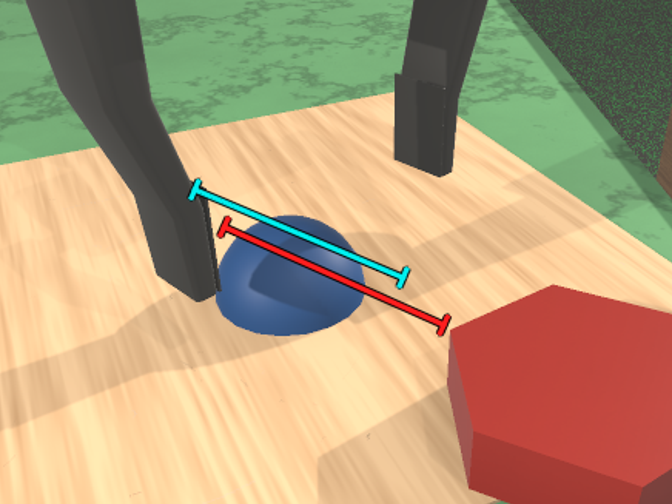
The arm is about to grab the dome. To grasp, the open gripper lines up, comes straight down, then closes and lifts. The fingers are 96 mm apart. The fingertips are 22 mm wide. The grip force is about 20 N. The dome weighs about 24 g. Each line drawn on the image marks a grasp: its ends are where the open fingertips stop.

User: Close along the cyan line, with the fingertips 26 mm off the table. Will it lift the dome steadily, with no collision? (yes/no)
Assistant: no
